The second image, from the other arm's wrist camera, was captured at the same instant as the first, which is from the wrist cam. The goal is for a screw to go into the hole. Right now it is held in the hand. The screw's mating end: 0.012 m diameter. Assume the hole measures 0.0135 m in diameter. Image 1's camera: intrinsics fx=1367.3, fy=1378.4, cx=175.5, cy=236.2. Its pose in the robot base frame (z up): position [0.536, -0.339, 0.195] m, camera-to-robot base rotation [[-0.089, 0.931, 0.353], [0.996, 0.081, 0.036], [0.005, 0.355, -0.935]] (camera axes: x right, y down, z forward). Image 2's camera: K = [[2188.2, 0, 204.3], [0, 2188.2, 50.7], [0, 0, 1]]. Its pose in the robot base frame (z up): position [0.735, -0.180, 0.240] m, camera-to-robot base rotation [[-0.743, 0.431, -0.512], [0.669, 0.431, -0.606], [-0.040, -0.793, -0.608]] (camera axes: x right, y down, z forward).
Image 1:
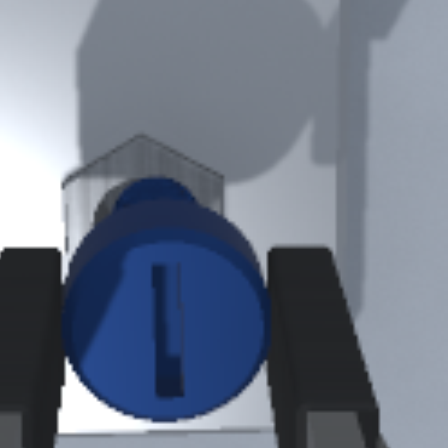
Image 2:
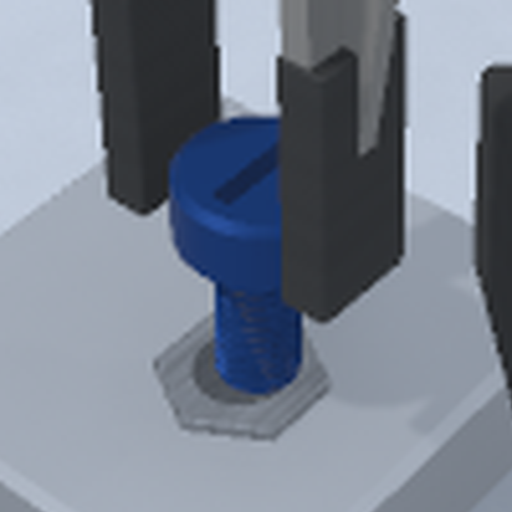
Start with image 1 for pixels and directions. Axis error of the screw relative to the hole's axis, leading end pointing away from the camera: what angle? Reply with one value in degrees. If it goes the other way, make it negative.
0
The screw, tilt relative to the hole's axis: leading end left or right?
Left
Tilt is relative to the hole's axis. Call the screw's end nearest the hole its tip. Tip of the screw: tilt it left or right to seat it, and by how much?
Right by 3°
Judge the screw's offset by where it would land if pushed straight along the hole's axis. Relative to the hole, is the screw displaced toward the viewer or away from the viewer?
Toward the viewer
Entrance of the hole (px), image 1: (144, 226)
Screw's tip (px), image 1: (156, 217)
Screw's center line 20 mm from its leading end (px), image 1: (162, 276)
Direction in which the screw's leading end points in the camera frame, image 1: [-0.05, -0.35, 0.93]
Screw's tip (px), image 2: (257, 363)
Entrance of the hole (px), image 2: (241, 368)
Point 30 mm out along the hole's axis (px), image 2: (234, 200)
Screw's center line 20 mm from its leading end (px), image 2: (259, 256)
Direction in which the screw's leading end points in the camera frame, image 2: [0.01, 0.77, 0.63]
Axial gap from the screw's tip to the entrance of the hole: 0.8 mm
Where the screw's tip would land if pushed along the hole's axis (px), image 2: (258, 367)
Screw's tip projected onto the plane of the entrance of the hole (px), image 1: (156, 215)
